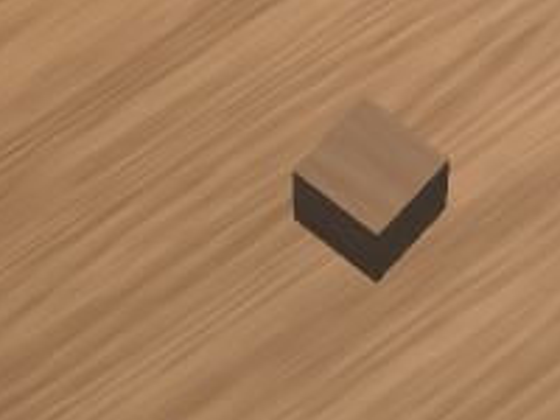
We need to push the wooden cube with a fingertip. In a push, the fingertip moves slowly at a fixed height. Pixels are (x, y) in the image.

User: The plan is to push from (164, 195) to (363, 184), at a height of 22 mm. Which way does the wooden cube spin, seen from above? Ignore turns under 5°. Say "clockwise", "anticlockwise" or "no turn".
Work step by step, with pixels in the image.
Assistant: In the image, it goes mostly right.
The center of mass is at (370, 189). Projected to the push's height, it's at (370, 184).
The push's line passes through the center of mass.
Pushing right, through the center of mass, slides it with almost no turn.
Answer: no turn
